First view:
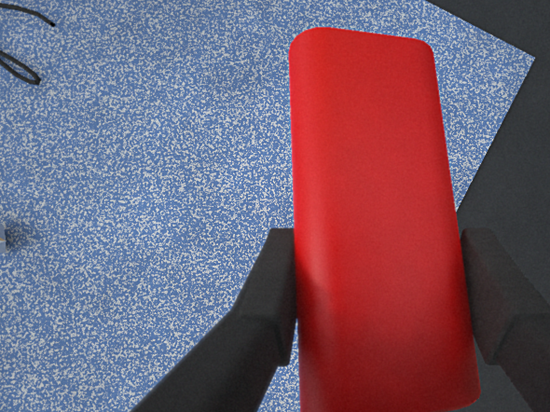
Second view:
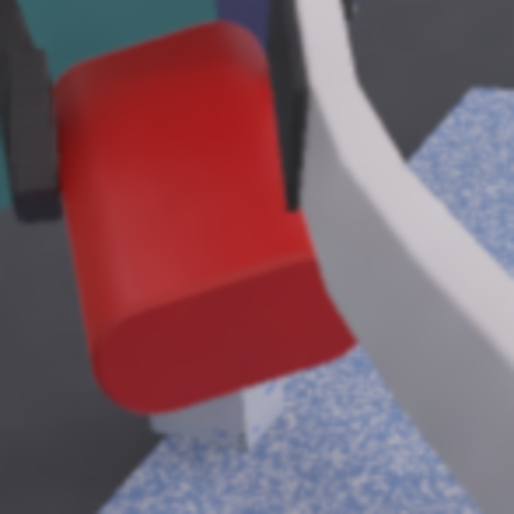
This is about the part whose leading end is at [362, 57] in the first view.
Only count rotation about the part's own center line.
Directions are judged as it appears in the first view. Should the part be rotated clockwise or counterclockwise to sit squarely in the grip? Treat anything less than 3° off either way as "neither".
counterclockwise
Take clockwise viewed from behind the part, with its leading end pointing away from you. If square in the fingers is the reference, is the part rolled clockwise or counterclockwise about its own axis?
clockwise
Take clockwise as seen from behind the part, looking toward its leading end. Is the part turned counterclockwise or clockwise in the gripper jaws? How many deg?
clockwise, 12°
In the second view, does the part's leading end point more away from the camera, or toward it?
toward
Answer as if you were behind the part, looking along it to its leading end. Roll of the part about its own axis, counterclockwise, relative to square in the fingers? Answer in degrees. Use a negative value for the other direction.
-12
